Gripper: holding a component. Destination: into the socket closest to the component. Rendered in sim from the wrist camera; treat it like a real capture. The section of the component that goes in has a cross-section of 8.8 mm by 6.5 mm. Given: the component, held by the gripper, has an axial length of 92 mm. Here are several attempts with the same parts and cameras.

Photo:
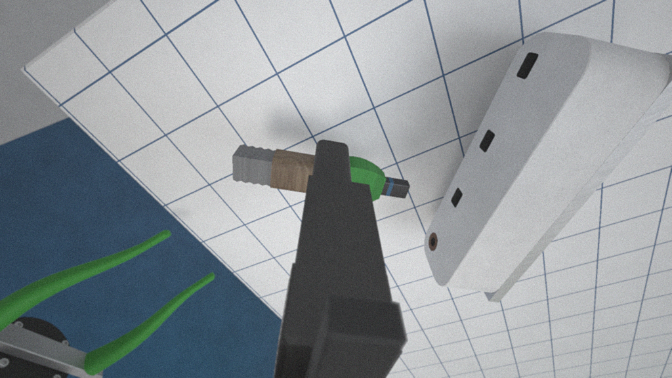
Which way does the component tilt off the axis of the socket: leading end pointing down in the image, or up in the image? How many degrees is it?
0.0°
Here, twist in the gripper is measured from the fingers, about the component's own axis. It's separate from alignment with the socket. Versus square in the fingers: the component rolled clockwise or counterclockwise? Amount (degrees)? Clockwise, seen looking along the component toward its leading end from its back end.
0.0°
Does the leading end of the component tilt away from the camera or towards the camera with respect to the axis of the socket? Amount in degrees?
0.0°
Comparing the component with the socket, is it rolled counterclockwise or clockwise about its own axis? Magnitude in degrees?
0.0°
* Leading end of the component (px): [406, 189]
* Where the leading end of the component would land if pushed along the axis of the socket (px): [456, 197]
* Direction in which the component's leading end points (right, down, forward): [0.98, 0.15, 0.10]

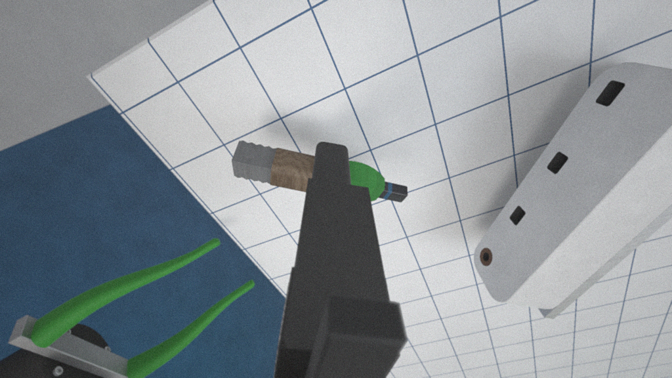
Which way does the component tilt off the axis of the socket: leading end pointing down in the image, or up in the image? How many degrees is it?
Down, 1.5°
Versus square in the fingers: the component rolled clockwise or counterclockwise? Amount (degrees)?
Clockwise, 25.1°
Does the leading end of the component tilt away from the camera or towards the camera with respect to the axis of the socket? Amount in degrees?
Away, 0.9°
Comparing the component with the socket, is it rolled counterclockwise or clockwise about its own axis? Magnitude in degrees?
Clockwise, 25.1°
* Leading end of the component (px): [404, 194]
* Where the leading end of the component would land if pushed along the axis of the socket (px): [512, 214]
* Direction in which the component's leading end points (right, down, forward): [0.97, 0.20, 0.13]

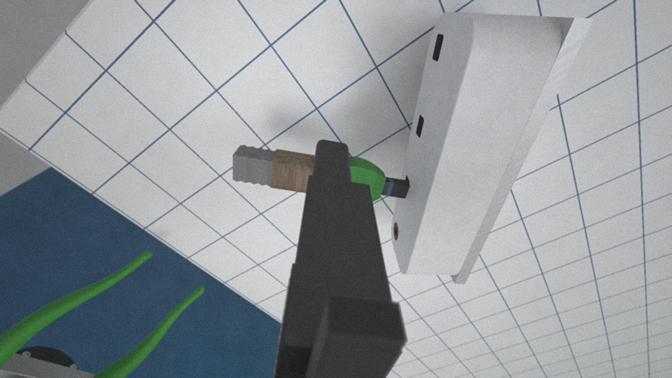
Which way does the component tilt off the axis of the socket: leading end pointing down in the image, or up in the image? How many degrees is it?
Down, 7.7°
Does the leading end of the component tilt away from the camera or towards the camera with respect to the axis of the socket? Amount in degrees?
Away, 3.0°
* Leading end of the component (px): [406, 189]
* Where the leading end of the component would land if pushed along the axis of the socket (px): [408, 189]
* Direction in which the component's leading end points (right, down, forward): [0.98, 0.15, 0.10]

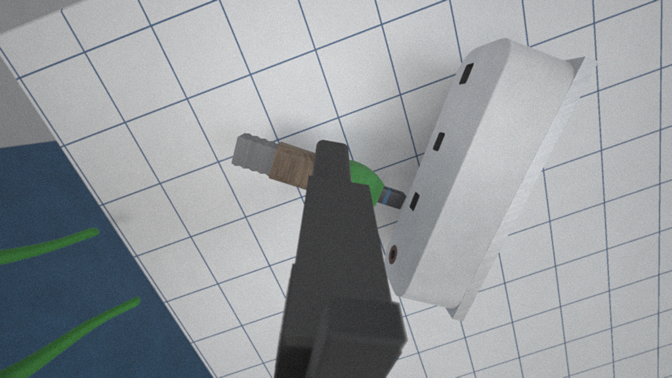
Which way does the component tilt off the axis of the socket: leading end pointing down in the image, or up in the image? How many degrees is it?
Down, 2.2°
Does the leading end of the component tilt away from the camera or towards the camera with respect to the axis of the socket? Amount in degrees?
Away, 0.5°
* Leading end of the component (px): [401, 200]
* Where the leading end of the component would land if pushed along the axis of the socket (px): [413, 204]
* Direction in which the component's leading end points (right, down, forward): [0.94, 0.30, 0.15]

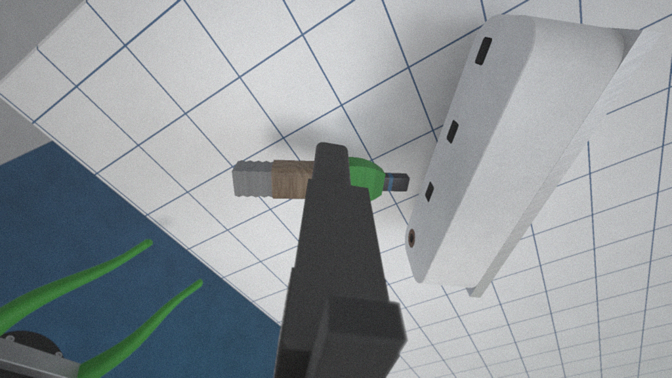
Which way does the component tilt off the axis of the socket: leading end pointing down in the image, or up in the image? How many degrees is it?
Up, 4.4°
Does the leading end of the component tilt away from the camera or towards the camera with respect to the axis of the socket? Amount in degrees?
Away, 1.8°
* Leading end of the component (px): [406, 182]
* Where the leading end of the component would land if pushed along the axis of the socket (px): [427, 184]
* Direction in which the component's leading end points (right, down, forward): [0.99, 0.02, 0.10]

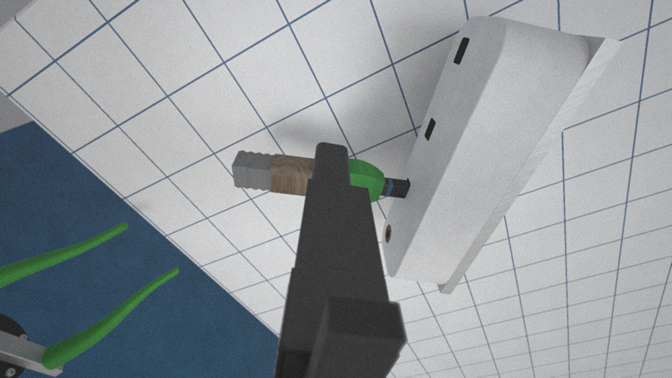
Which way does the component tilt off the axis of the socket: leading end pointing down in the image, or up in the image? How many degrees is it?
Up, 2.1°
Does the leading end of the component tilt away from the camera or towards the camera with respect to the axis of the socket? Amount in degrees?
Towards, 1.5°
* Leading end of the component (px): [406, 189]
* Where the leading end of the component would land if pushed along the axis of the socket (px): [407, 189]
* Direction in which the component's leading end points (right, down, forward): [0.99, 0.12, 0.07]

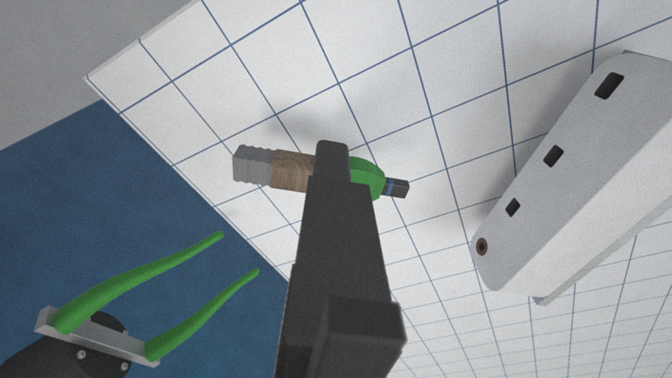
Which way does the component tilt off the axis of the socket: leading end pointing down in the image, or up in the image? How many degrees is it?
Down, 0.1°
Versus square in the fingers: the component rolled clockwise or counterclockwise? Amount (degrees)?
Clockwise, 4.3°
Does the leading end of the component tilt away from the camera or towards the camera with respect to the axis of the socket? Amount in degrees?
Towards, 0.1°
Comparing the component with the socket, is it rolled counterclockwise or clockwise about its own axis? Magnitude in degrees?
0.0°
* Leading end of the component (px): [406, 189]
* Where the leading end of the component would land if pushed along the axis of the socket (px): [512, 206]
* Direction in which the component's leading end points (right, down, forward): [0.98, 0.15, 0.10]

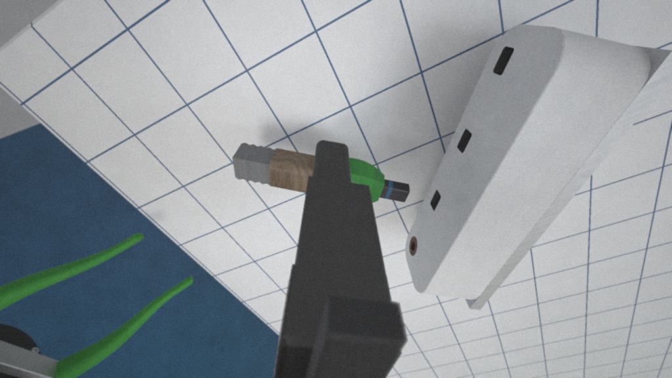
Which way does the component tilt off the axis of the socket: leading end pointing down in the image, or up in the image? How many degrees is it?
Down, 2.0°
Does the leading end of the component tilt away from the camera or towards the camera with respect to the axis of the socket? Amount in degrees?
Towards, 5.2°
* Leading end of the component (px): [406, 193]
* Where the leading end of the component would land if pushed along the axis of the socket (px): [434, 197]
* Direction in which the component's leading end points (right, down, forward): [0.98, 0.19, 0.01]
